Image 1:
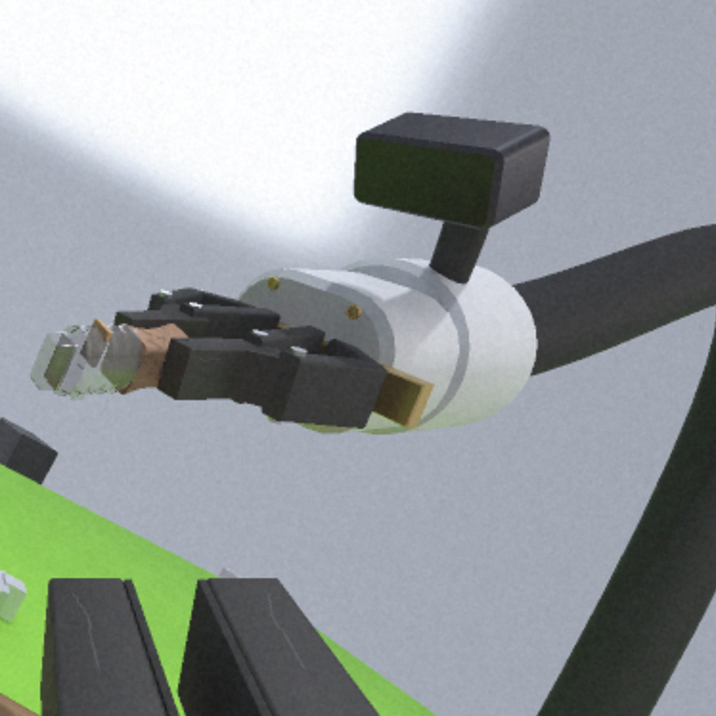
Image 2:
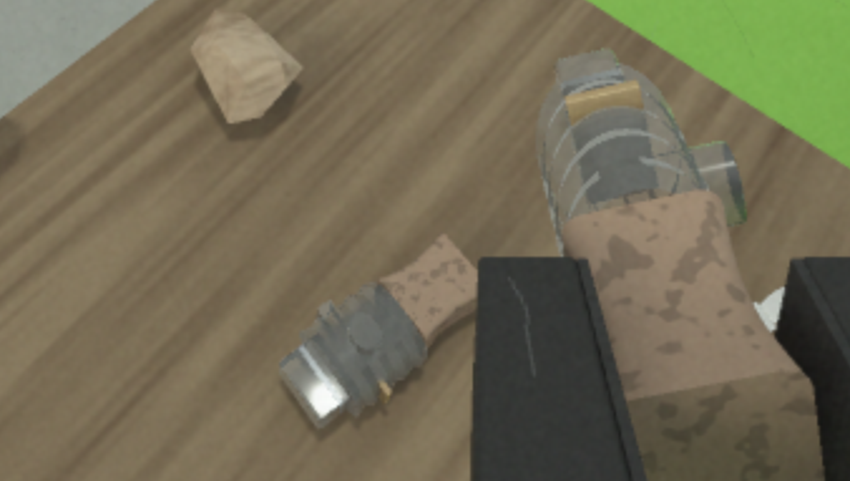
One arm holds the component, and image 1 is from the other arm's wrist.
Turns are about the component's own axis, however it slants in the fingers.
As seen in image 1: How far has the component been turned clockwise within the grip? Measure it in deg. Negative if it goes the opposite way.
15.2
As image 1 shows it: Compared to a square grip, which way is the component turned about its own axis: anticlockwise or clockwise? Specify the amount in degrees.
15.2 deg clockwise
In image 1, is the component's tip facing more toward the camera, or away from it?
toward
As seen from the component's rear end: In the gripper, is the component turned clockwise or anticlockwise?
anticlockwise
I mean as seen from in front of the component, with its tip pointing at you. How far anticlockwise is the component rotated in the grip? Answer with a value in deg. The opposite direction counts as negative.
-15.2
